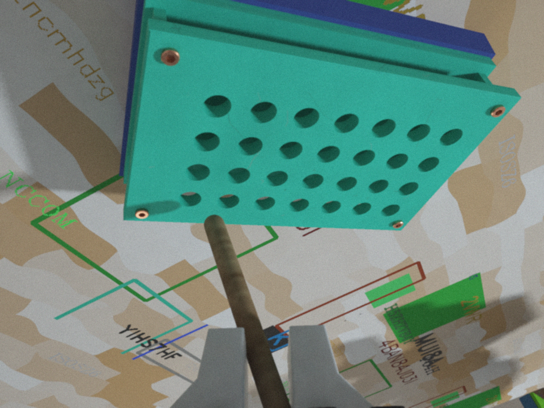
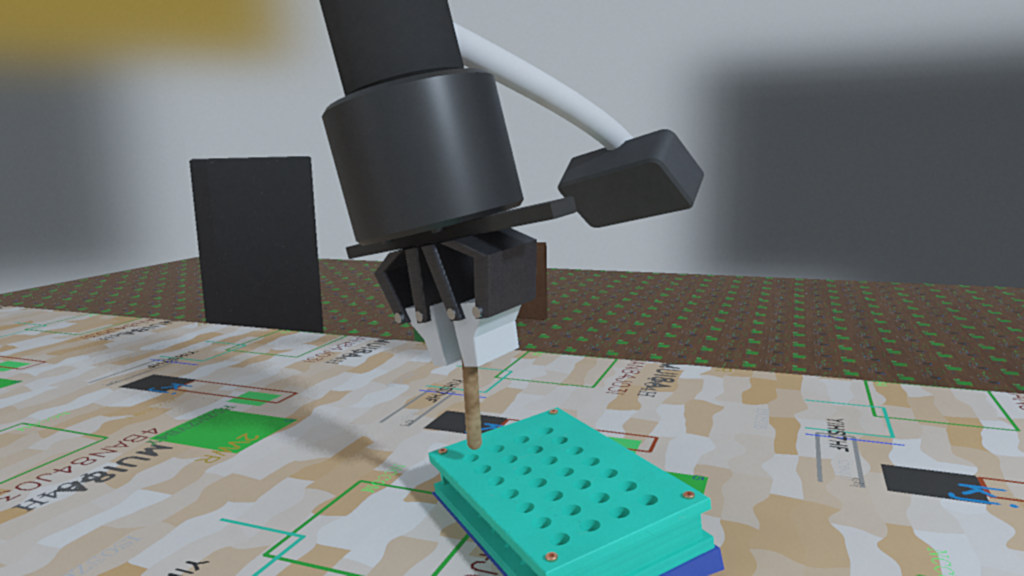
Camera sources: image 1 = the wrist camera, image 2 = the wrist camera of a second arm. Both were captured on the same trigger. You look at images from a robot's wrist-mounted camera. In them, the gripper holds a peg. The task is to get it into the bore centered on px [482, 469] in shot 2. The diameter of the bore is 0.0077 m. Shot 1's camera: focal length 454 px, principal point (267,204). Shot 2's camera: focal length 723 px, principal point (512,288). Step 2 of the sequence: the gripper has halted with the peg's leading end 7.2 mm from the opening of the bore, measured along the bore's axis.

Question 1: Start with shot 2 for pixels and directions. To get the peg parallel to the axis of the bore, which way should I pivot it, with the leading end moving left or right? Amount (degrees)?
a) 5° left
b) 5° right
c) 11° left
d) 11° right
b

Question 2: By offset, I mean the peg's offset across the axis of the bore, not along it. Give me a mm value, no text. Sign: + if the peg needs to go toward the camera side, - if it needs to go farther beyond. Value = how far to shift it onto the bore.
6

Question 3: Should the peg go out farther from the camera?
No

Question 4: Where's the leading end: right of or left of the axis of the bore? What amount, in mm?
Left, 2 mm

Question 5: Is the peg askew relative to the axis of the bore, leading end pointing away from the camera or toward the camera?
Away

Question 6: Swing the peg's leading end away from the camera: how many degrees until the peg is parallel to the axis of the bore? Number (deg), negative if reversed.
-7
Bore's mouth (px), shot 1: (228,201)
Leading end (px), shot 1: (211,217)
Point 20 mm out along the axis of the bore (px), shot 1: (236,251)
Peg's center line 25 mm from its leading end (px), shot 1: (234,283)
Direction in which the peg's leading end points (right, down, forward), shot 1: [-0.34, -0.76, 0.56]
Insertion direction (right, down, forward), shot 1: [-0.18, -0.79, 0.59]
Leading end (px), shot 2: (474,448)
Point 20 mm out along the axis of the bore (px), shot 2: (475,427)
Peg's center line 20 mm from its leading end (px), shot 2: (472,409)
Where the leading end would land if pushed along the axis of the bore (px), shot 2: (477,463)
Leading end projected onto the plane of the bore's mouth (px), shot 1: (209,199)

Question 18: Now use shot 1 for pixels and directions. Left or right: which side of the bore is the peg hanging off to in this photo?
left

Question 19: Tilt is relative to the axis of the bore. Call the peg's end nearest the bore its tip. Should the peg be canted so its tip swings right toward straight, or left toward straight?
Right
